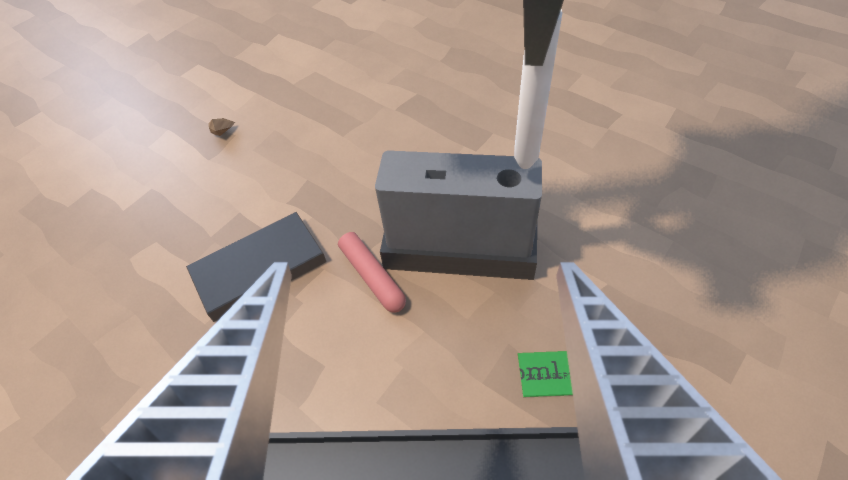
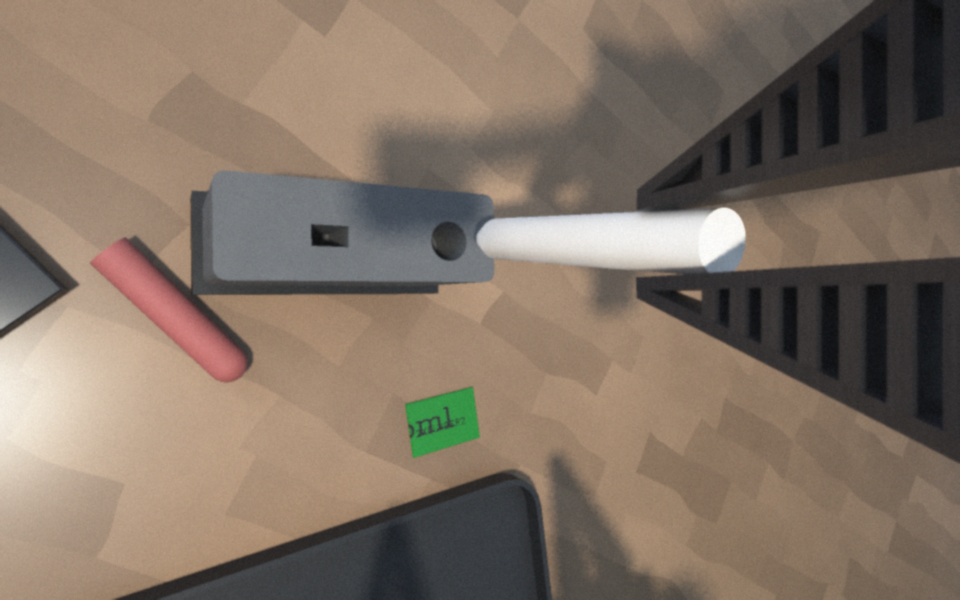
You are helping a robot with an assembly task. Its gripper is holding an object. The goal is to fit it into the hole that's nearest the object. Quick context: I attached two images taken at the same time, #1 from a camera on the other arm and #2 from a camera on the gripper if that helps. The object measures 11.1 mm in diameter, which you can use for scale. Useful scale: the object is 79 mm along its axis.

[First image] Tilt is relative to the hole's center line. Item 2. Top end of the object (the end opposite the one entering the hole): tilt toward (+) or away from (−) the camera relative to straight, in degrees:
6°

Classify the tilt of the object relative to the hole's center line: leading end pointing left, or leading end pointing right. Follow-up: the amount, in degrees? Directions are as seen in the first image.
0 degrees

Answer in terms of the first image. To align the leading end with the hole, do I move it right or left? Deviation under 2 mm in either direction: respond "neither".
left
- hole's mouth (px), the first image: (509, 178)
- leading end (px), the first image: (525, 163)
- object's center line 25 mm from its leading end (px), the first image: (530, 126)
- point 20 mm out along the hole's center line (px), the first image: (512, 147)
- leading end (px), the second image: (485, 238)
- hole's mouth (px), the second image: (449, 241)
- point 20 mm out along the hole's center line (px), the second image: (482, 234)
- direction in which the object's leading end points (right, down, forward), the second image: [-0.47, -0.10, 0.87]
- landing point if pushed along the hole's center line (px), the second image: (469, 242)
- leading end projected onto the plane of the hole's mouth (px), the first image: (523, 178)
